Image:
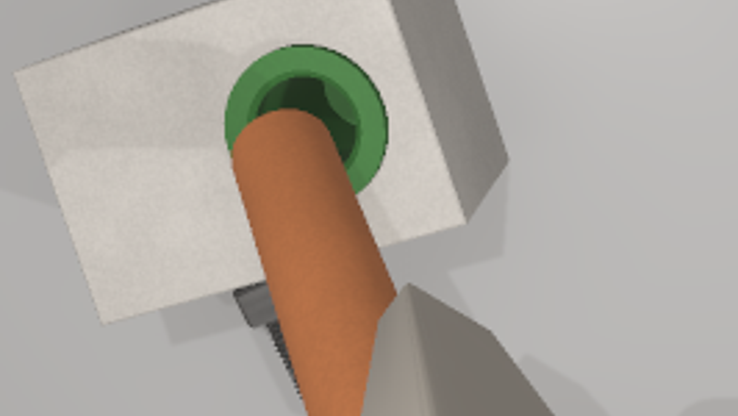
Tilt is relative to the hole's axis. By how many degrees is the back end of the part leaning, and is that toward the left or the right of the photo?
27.2°, toward the right.
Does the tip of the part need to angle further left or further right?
Further right
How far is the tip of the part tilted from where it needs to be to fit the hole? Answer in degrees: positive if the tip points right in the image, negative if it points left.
-27.2°
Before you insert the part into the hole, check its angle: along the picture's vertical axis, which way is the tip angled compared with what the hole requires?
Up
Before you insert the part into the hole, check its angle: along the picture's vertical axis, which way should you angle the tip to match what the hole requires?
Down
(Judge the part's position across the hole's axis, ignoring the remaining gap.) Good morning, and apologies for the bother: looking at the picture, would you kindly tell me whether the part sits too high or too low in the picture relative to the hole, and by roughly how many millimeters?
Too low, by 1.2 mm
